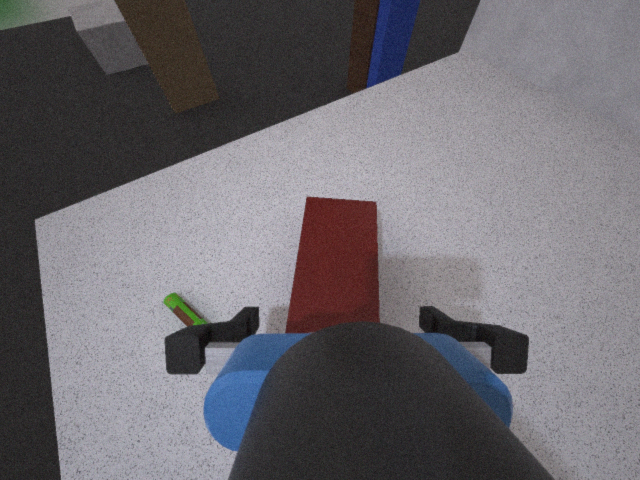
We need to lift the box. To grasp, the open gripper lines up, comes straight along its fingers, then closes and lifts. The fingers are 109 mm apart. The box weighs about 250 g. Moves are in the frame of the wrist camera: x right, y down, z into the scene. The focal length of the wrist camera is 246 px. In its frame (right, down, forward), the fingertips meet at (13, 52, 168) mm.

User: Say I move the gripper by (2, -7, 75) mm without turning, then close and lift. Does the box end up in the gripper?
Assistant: Yes.

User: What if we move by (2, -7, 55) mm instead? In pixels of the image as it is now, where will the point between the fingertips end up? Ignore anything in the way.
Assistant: (336, 289)

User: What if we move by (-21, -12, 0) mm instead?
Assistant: (308, 298)
